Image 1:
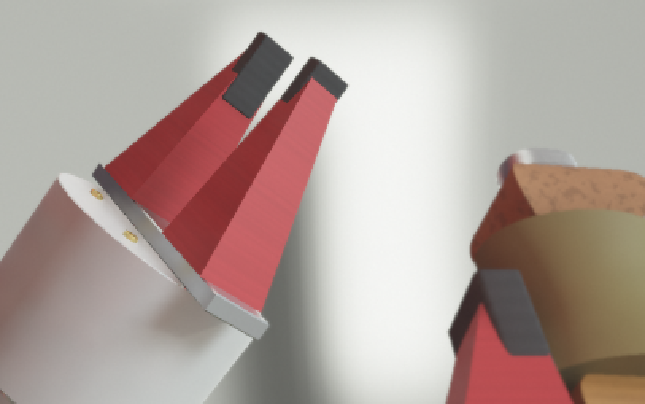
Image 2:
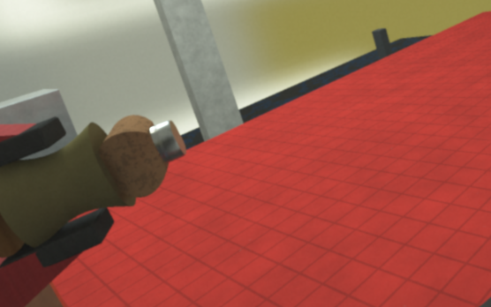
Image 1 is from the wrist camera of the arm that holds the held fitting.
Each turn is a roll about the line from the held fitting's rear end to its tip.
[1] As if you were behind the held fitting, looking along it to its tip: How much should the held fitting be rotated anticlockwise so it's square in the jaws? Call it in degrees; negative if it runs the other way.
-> +4.7
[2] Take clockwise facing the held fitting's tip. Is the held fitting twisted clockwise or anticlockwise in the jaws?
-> anticlockwise
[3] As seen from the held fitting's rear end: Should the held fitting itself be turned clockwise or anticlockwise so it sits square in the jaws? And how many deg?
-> 4.7° anticlockwise
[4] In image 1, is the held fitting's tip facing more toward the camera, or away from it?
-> away
